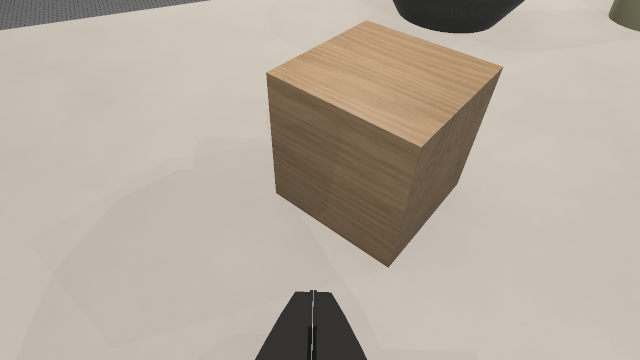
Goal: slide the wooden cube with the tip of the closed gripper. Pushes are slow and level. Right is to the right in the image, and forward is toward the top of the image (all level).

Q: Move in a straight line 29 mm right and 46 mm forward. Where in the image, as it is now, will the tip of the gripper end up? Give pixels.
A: [384, 209]

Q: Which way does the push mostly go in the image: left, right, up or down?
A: up

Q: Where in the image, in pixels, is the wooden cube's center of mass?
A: [376, 137]

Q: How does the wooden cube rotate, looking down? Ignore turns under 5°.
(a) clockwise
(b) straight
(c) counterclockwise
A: c
